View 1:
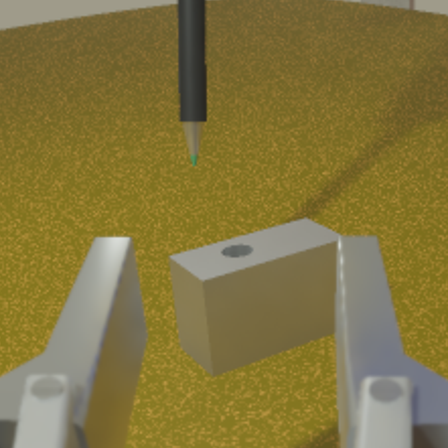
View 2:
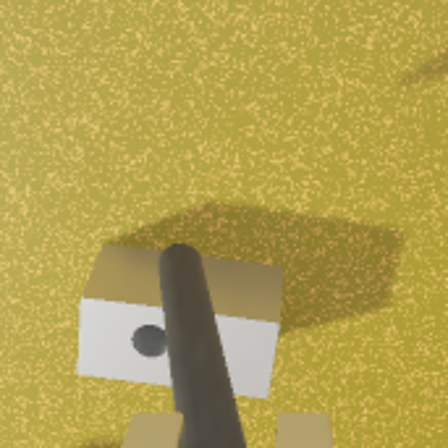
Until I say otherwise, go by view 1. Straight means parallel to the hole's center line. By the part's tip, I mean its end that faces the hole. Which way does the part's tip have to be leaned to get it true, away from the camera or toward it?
Away

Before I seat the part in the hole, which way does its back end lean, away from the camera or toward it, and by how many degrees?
Away from the camera, by 13 degrees.

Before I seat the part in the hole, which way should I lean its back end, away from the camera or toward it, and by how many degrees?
Toward the camera, by 13 degrees.

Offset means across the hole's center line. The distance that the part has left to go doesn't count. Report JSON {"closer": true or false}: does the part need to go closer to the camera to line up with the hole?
{"closer": true}

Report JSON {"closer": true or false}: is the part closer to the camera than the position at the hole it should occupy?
{"closer": false}

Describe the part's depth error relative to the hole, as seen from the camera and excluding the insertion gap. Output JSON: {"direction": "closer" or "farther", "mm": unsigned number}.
{"direction": "farther", "mm": 37.7}

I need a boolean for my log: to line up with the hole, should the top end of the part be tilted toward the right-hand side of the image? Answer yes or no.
no

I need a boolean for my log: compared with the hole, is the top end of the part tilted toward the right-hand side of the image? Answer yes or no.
yes

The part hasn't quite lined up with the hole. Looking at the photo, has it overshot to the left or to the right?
It has overshot to the left.

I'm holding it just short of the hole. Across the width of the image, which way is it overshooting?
To the left.
